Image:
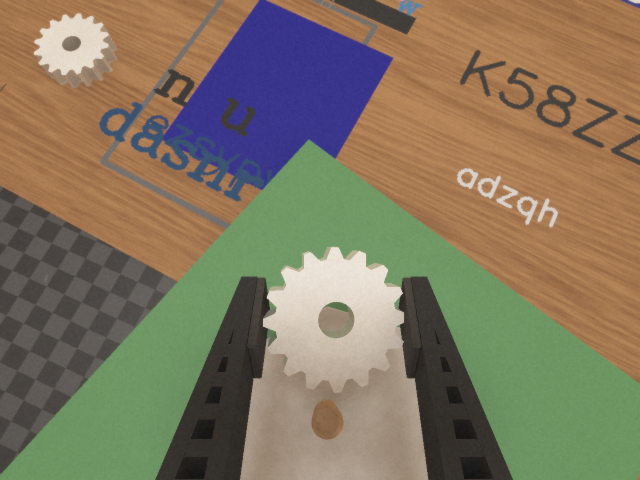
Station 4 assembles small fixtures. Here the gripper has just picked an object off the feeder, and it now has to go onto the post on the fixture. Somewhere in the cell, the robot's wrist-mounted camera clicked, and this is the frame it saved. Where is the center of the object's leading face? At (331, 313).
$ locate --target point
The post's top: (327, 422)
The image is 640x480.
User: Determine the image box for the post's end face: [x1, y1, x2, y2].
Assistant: [315, 409, 339, 435]
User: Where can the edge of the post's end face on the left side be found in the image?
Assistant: (315, 422)
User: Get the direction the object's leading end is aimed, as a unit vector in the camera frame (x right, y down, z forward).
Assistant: [-0.11, 0.00, 0.99]
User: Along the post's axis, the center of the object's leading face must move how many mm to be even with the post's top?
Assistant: Hard to tell when looking along the axis: probably 2 to 17 mm. A look from the side would help.
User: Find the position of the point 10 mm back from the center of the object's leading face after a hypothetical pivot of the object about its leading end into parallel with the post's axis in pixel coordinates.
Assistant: (332, 308)
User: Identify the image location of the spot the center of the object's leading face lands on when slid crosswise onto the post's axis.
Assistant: (327, 425)
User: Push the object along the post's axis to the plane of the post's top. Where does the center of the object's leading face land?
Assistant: (331, 318)
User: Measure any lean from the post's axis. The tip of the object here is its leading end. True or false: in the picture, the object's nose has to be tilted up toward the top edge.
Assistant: False
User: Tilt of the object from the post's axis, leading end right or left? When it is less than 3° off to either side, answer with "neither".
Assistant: left
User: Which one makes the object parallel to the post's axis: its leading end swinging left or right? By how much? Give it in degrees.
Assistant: 5° right
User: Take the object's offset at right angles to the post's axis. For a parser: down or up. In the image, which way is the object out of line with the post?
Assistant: up
